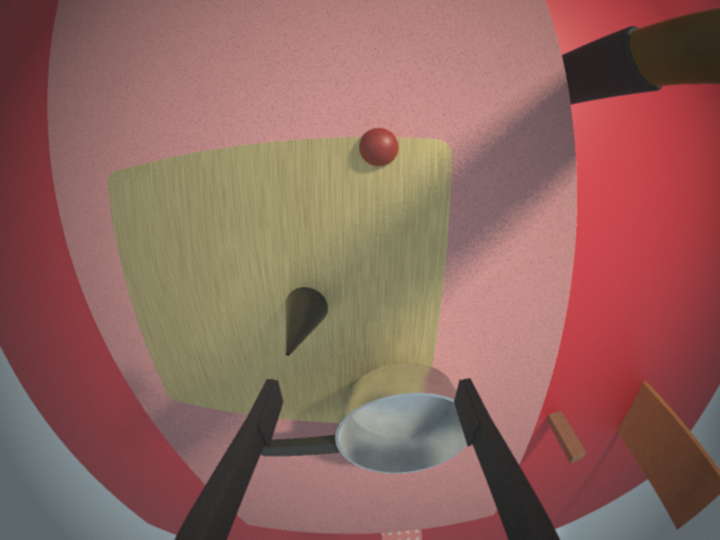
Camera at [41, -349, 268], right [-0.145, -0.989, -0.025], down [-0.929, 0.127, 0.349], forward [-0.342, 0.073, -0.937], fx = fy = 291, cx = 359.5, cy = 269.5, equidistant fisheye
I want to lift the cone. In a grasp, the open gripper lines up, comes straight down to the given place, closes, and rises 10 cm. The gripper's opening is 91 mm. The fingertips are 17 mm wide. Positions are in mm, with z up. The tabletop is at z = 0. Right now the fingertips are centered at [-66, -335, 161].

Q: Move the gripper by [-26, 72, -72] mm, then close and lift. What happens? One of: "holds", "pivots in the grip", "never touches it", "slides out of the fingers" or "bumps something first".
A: never touches it
